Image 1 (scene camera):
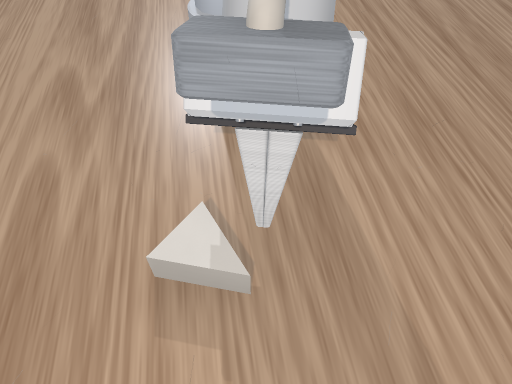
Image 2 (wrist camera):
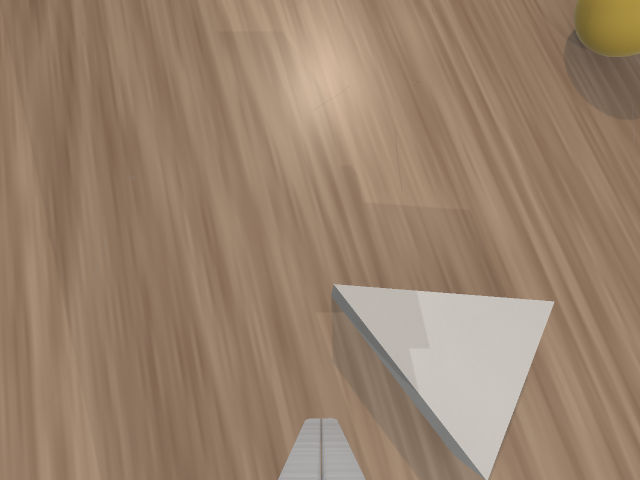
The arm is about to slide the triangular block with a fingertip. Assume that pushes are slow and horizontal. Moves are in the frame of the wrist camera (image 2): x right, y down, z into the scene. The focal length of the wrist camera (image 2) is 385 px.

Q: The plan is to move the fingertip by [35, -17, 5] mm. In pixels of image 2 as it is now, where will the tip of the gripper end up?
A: [438, 359]

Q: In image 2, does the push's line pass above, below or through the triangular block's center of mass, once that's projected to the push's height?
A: Through it

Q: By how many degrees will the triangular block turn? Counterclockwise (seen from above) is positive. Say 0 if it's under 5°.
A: 0
